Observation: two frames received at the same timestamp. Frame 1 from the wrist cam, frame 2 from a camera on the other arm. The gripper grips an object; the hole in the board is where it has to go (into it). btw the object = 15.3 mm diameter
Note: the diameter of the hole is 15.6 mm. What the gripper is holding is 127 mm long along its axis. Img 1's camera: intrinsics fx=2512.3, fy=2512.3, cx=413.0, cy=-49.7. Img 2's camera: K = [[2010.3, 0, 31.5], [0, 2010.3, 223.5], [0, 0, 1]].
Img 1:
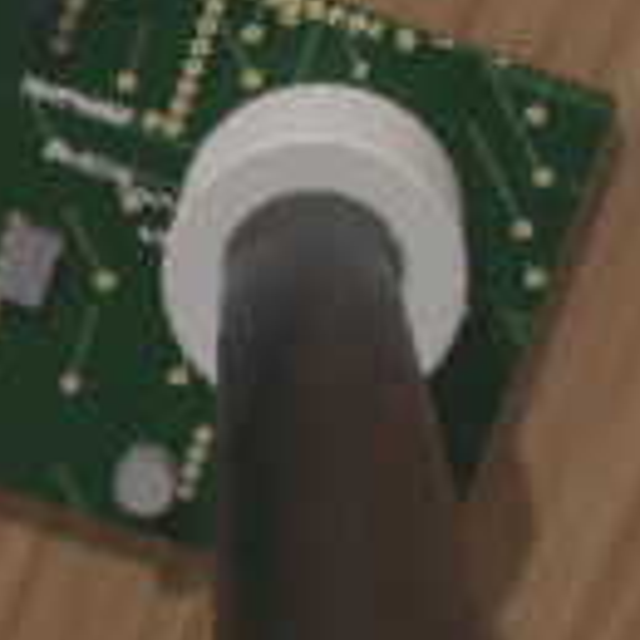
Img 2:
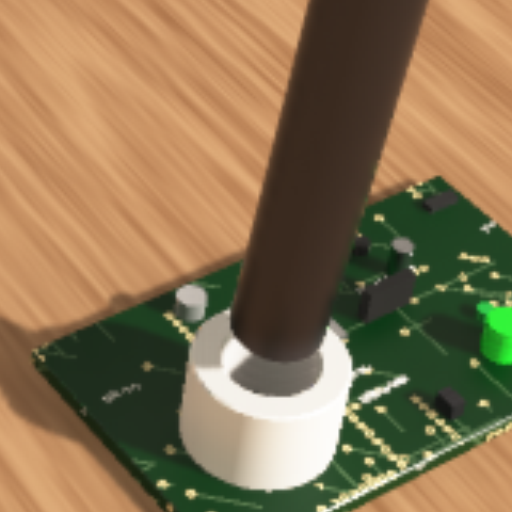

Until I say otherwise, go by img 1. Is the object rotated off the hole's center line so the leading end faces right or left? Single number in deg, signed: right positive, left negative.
-3
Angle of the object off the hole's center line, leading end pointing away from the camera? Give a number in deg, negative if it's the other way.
+6
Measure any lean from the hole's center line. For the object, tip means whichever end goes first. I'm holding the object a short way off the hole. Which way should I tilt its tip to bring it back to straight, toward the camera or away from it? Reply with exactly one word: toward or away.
toward
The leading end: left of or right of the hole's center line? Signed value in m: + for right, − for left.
0.0000
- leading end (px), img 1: x=311, y=314
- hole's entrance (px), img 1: x=314, y=283
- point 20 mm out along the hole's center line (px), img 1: x=304, y=371
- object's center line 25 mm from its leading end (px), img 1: x=322, y=404
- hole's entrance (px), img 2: x=271, y=359
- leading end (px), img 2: x=277, y=324
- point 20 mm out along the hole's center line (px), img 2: x=288, y=266
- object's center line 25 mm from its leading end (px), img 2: x=307, y=217
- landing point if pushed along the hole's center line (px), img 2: x=271, y=359
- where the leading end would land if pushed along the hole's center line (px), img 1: x=315, y=282
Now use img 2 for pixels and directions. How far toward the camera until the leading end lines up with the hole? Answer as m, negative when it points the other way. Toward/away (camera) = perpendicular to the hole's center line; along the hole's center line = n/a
-0.0001
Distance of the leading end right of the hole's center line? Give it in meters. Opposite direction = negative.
0.0000
